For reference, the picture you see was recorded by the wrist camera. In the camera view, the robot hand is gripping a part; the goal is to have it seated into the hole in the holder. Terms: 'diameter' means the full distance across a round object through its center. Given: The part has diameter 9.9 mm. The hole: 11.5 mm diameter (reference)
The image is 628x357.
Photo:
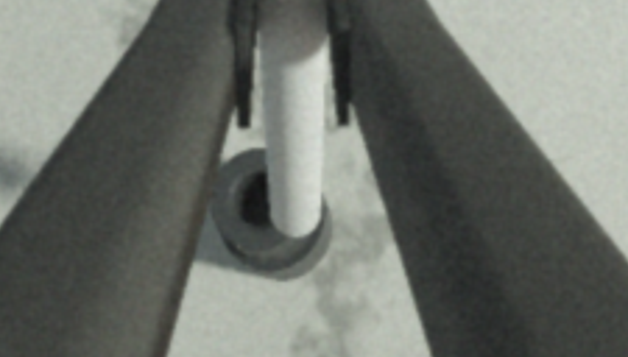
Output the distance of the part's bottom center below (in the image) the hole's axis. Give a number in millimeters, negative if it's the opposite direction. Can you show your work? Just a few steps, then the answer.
Bottom at (295, 211), hole at (258, 197)
Gap along the axis ≈ 23.6 mm
Pushed straight in, it lands at (307, 227)
Its miss has a component of 30.5 px down in the image
Scale that way ≈ 4.81 px/mm
Offset = 30.5 / 4.81 = 6.3 mm
Final answer: 6.3

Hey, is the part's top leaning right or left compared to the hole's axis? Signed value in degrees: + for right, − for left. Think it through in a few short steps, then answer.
Bottom at (295, 211)
50 mm back along its center line: (293, 115)
If it were straight, that would be at (261, 164)
The difference has a component of 30.8 px right
At about 6.04 px/mm, that's 30.8 / 6.04 = 5.1 mm
Its top leans asin(5.1 / 50) = 6° that way, so its bottom points left
Final answer: 6

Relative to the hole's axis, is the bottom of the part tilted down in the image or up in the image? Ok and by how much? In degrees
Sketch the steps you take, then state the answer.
Bottom at (295, 211)
50 mm back along its center line: (293, 115)
If it were straight, that would be at (261, 164)
The difference has a component of 49.3 px up in the image
At about 6.27 px/mm, that's 49.3 / 6.27 = 7.9 mm
Its top leans asin(7.9 / 50) = 9° that way, so its bottom points down in the image
Final answer: 9° down
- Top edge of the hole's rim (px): (258, 170)
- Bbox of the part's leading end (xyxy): [271, 186, 319, 236]
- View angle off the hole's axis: 12°
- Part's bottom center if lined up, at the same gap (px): (242, 179)
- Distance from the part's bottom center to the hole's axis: 12.7 mm
